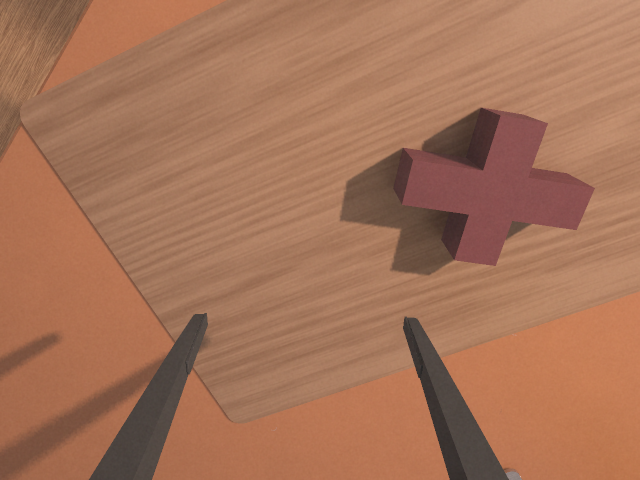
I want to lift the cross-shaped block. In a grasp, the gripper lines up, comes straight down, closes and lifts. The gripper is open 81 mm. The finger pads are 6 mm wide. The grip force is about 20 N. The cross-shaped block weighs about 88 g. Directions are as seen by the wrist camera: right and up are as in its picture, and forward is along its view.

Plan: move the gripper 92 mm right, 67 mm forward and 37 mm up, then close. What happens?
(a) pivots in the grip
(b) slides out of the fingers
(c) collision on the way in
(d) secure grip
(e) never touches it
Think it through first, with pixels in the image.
Open fingertips: (401, 231) and (543, 234)
Their height above the table: 15 mm
Way in: clear.
The fingers overlap it by 12 mm from their tips.
Width at the pads: 24 mm
Once gripped, the pads press on it about 5° from head-on.
Weight: about 88 g
Center of mass: (488, 188), 27 mm horizontally from the middle of where it's gripped
The pads can hold that.
Answer: d

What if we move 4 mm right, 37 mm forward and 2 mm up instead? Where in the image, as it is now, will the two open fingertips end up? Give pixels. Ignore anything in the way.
(235, 301) and (398, 304)

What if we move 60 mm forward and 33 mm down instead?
(235, 359) and (382, 361)

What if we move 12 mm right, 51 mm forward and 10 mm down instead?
(254, 319) and (407, 322)
